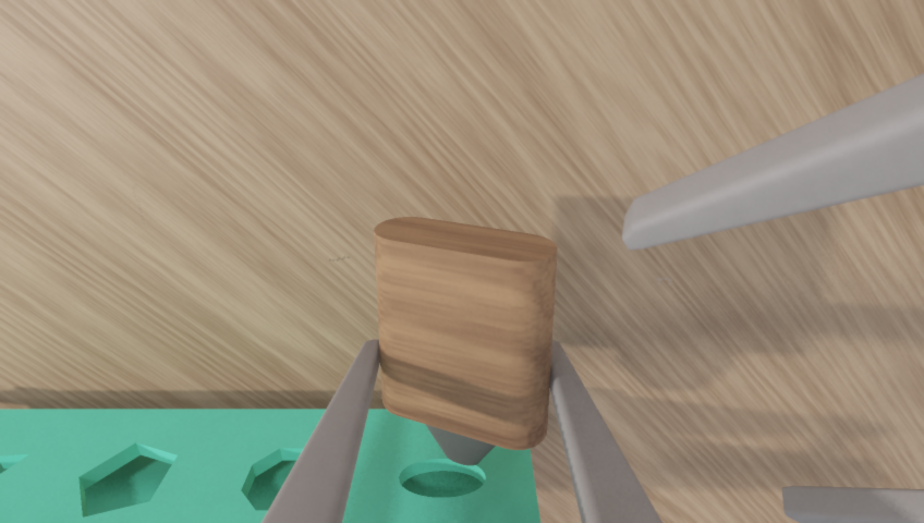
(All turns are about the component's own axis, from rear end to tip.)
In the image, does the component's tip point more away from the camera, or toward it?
away
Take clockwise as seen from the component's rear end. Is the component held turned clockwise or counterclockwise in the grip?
clockwise
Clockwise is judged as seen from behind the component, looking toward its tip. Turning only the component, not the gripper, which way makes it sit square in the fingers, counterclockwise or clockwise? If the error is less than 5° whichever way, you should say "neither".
counterclockwise
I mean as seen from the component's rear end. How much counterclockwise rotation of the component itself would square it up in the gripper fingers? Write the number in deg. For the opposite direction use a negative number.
23
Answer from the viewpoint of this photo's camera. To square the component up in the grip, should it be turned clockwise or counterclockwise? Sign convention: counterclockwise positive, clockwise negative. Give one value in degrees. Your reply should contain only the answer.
23
